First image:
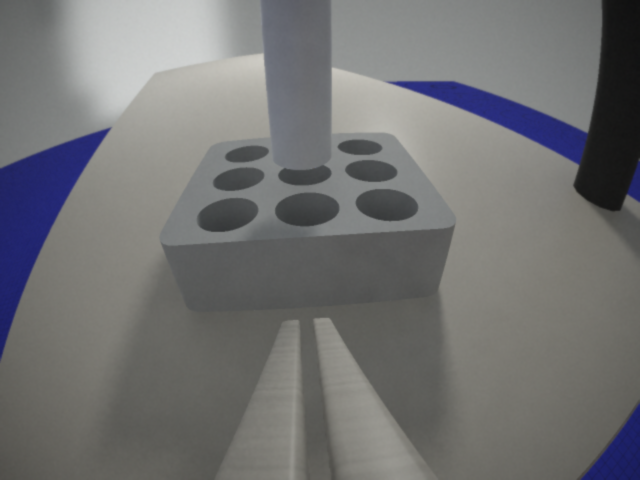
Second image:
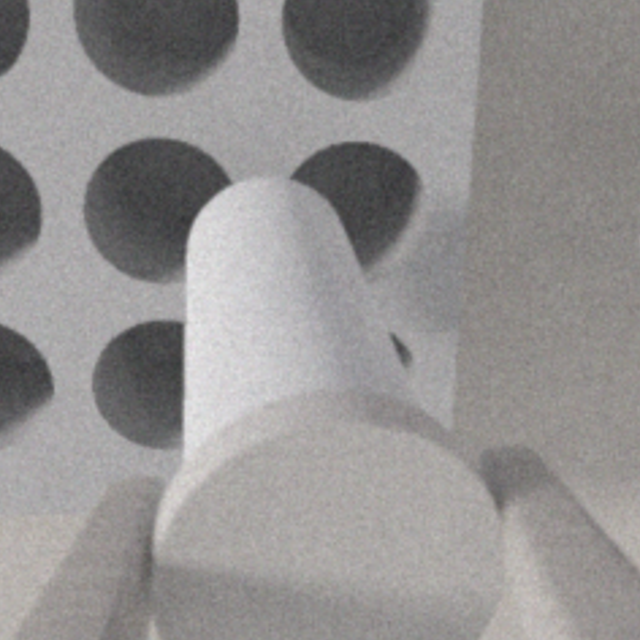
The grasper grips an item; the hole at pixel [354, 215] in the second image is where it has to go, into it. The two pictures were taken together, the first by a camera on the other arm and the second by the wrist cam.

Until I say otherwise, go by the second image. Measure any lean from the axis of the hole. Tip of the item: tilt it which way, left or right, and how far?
5° to the right
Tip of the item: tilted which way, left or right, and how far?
5° to the left
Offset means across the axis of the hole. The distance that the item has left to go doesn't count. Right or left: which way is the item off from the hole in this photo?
It's off to the left.
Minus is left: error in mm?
-16.9 mm
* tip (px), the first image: (302, 157)
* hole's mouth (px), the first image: (307, 208)
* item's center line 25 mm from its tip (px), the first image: (299, 107)
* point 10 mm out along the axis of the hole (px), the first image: (306, 188)
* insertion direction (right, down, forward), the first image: [0.03, 0.80, 0.60]
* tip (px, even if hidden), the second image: (267, 251)
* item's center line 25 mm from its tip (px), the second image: (278, 306)
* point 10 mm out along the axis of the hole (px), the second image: (358, 232)
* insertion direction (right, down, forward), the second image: [-0.08, -0.32, 0.94]
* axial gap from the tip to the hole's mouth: 18.5 mm
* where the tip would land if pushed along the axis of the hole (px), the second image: (268, 218)
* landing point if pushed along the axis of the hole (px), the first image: (304, 190)
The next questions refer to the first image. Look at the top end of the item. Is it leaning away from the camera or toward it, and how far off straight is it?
Toward the camera, 5 degrees
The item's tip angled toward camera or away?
away
